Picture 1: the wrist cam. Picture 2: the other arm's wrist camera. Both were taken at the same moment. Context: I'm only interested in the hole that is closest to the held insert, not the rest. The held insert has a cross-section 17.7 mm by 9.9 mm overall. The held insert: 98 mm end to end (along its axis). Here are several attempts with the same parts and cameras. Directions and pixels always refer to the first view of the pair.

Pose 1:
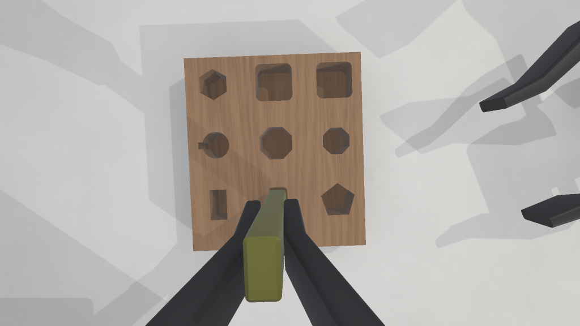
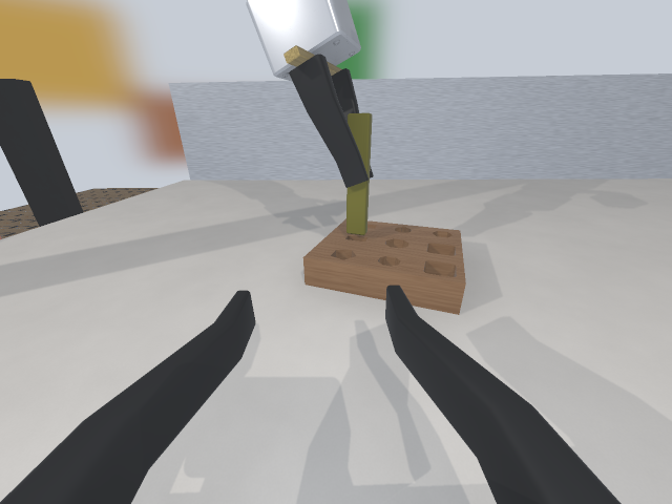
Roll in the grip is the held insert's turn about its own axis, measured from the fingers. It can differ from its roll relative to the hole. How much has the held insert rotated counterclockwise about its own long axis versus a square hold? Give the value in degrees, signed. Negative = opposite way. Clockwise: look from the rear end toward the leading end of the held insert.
0
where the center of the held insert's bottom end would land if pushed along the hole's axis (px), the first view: (278, 202)
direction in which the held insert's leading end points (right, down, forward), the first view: [0.00, -0.04, 1.00]

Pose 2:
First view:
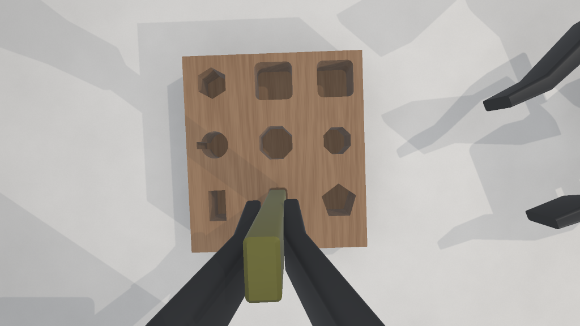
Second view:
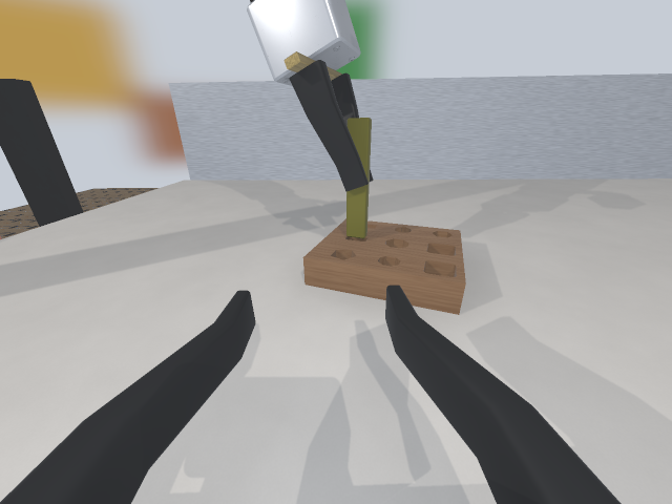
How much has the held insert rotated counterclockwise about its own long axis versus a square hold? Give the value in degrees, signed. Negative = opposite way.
0
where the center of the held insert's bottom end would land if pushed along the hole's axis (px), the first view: (278, 203)
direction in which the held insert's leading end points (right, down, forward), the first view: [0.00, -0.04, 1.00]

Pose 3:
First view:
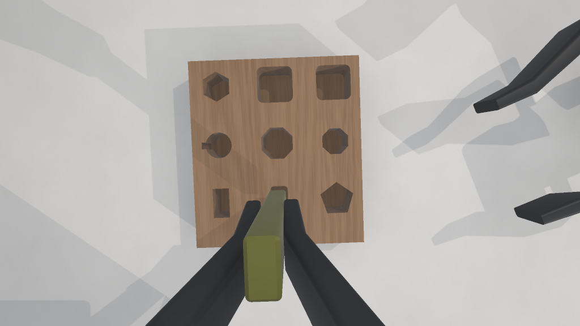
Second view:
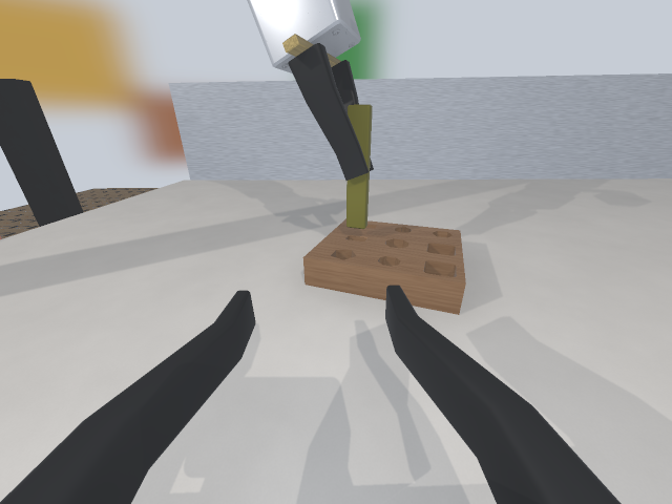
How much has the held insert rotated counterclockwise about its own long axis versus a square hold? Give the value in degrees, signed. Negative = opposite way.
0
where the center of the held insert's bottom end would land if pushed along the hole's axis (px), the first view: (278, 201)
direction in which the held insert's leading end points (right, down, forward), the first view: [0.00, -0.03, 1.00]
